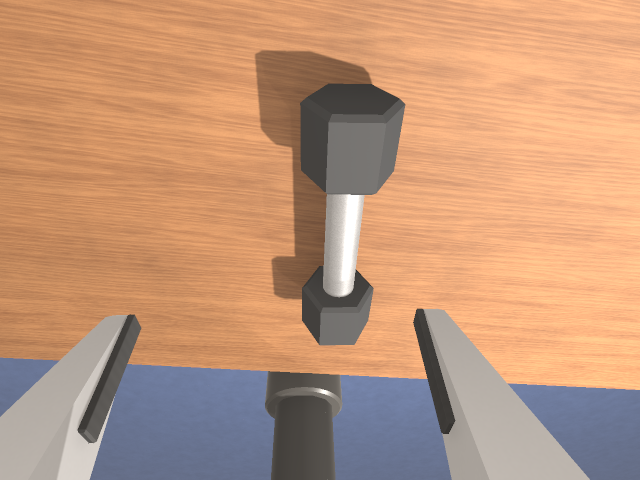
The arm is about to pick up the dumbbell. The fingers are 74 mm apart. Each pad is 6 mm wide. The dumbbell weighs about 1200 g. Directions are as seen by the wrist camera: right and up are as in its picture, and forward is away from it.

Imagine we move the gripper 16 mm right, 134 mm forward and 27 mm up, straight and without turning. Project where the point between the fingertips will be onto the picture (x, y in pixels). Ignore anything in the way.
(327, 230)

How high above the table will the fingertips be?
45 mm

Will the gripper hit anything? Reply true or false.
false

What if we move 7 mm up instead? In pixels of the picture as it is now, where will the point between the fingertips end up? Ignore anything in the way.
(277, 293)

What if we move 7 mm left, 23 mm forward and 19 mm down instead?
(263, 360)
